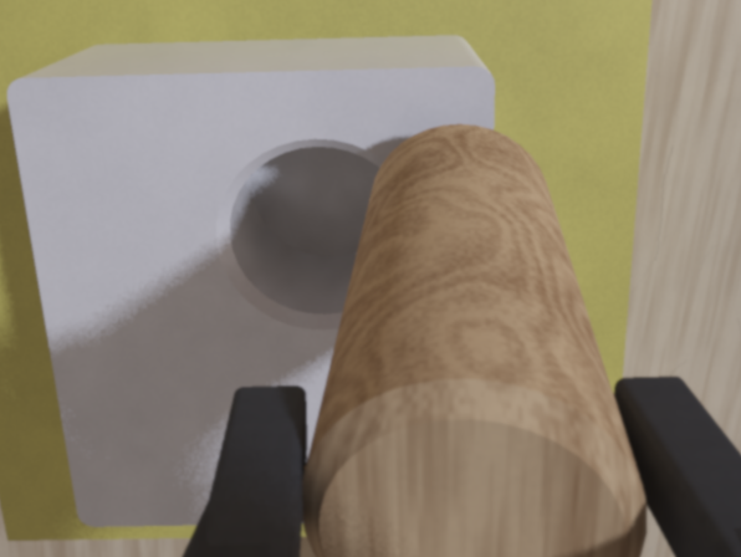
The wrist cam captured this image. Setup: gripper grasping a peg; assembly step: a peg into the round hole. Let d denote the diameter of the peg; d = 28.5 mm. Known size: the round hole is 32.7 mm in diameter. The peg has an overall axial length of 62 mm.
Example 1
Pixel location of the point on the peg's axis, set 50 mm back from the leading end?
(466, 431)
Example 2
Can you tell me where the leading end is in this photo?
(458, 202)
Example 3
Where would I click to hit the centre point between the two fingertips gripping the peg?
(460, 412)
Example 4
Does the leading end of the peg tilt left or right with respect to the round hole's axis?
right
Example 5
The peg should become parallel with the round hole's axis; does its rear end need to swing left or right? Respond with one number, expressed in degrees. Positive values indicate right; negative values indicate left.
+5.7
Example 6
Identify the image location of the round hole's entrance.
(319, 238)
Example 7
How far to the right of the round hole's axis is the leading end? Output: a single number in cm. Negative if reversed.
+2.37
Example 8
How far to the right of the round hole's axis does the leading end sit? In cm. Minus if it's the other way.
+2.37
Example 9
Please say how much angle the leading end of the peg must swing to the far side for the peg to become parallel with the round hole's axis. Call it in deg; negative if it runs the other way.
+3.5
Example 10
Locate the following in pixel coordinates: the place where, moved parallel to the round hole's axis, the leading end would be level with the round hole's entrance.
(454, 186)
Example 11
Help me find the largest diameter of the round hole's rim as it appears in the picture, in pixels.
185 px
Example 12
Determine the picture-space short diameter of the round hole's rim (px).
168 px
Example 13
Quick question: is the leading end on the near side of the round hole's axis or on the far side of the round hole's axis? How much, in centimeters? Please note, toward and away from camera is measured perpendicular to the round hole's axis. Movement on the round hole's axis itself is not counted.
near side, 0.88 cm
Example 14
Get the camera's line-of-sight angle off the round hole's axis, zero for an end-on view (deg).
25.6°
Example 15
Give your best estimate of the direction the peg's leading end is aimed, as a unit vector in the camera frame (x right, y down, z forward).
[0.10, -0.32, 0.94]
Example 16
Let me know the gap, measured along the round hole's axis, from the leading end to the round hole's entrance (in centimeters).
0.70 cm
